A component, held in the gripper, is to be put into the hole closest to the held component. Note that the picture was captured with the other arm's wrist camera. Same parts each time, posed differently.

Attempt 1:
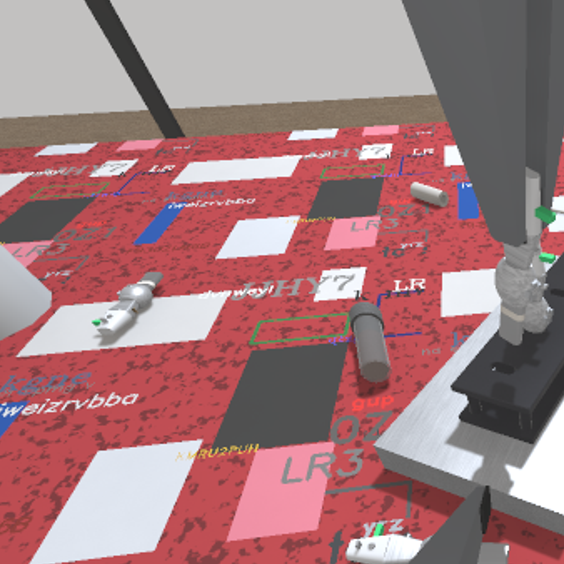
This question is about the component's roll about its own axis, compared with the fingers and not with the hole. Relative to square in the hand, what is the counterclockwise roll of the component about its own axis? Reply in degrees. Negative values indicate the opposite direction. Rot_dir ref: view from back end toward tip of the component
0

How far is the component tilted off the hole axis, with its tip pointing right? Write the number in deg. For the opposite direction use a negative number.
-10

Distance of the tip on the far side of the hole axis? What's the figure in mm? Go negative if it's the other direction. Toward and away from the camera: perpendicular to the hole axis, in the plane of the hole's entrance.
-2.2

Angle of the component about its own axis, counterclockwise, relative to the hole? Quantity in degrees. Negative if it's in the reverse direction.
-10

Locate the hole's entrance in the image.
[502, 367]

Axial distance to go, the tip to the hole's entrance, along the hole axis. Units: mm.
15.6 mm

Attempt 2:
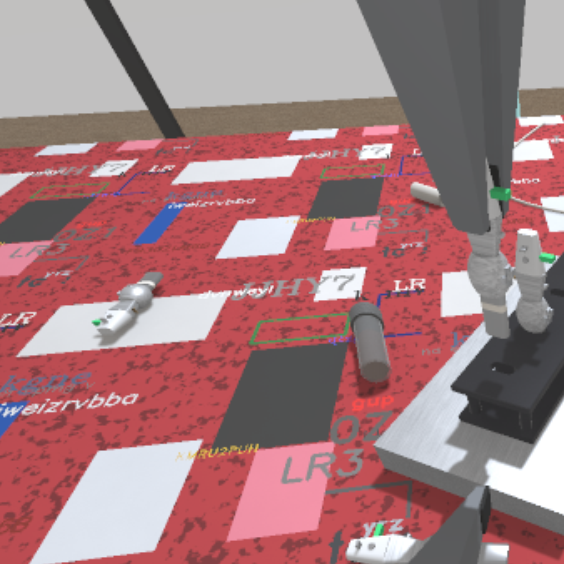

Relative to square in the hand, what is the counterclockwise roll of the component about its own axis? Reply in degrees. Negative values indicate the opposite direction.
0

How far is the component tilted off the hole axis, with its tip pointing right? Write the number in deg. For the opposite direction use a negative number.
0

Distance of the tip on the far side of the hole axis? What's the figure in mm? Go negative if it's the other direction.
0.0

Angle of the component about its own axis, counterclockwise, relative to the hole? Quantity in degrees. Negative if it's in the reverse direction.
0

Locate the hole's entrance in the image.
[502, 367]

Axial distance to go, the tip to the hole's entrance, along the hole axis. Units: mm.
16.5 mm

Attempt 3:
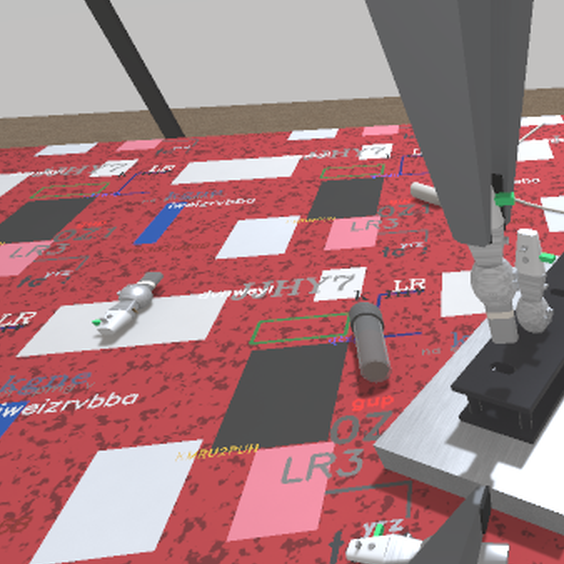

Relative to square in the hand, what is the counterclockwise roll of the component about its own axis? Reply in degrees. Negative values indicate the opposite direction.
19

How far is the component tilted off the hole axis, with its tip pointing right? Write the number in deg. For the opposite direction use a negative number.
3

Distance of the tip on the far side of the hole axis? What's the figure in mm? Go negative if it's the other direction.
-4.0

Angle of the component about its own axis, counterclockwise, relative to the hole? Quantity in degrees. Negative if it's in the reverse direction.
24

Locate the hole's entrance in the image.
[502, 367]

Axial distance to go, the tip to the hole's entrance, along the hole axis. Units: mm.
16.4 mm

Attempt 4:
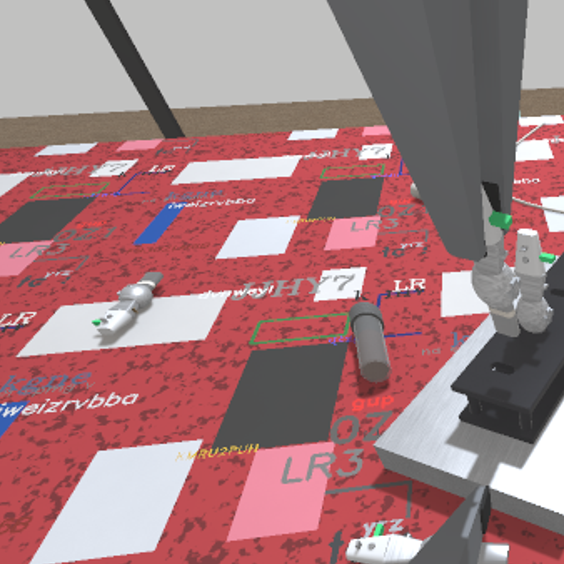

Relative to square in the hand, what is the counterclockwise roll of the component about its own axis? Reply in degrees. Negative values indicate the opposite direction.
1

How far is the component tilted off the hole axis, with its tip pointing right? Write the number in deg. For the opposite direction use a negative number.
6

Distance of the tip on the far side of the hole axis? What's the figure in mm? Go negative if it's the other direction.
-2.5

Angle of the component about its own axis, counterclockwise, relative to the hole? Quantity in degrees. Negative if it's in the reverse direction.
0

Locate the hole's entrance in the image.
[502, 367]

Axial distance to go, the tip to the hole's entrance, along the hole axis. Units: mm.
19.2 mm

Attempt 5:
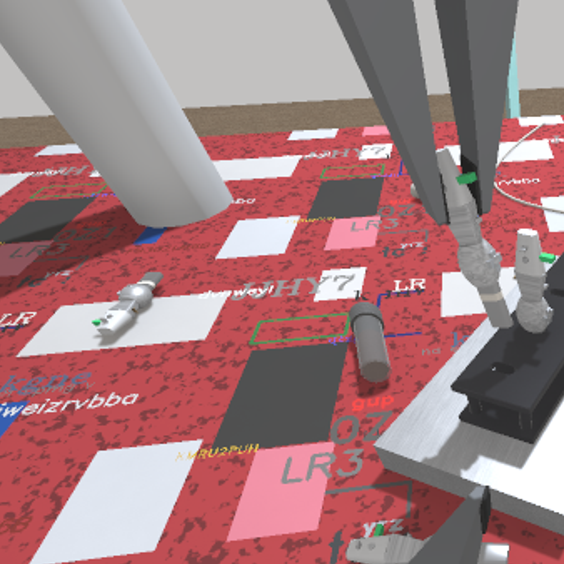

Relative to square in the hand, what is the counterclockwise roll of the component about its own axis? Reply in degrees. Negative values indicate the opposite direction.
31

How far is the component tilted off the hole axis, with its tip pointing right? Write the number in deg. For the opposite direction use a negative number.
13

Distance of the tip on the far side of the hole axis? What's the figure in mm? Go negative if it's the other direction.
6.4

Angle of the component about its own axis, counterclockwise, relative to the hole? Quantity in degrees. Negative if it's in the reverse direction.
-3

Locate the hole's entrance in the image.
[502, 367]

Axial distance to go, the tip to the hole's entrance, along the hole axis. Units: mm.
15.6 mm

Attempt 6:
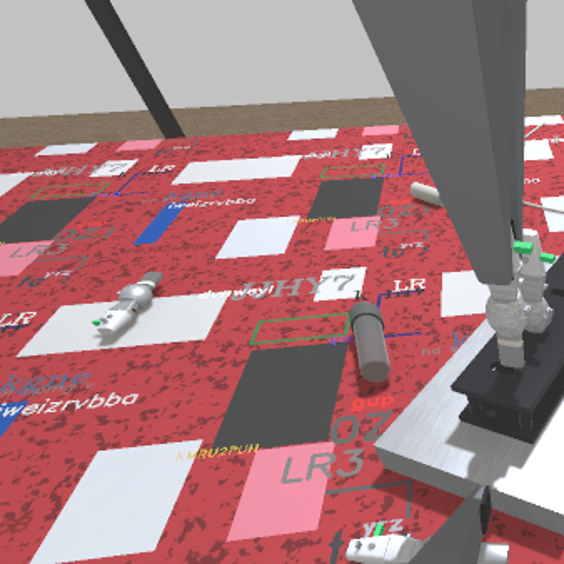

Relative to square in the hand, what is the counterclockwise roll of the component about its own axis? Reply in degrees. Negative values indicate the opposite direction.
-1

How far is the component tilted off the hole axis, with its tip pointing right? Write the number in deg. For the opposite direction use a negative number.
0

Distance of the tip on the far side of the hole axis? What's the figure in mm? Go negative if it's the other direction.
-2.1

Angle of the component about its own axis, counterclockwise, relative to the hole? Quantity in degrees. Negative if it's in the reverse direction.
12

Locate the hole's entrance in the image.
[502, 367]

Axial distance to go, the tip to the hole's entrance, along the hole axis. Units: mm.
3.2 mm
